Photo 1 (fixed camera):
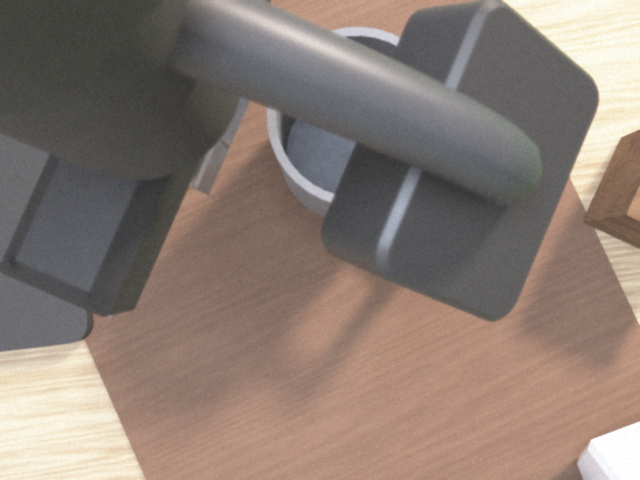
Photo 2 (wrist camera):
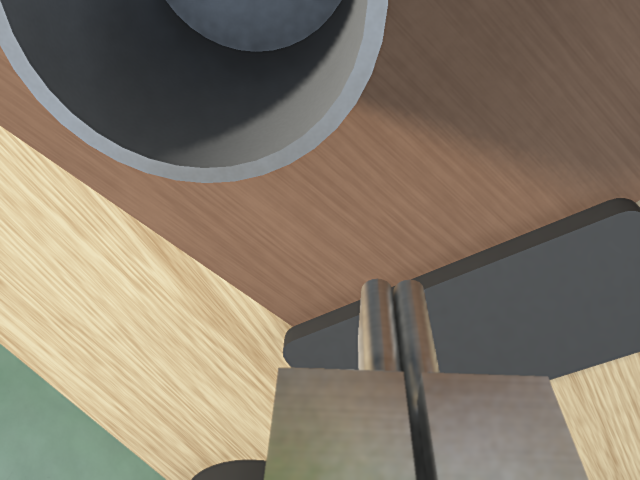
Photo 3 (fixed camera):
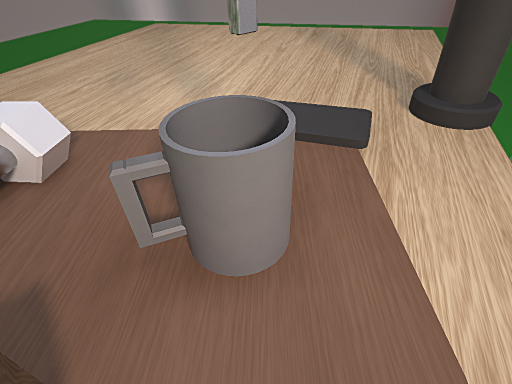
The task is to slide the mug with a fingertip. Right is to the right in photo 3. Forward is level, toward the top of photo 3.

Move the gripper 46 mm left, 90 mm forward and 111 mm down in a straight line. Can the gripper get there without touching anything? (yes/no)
yes
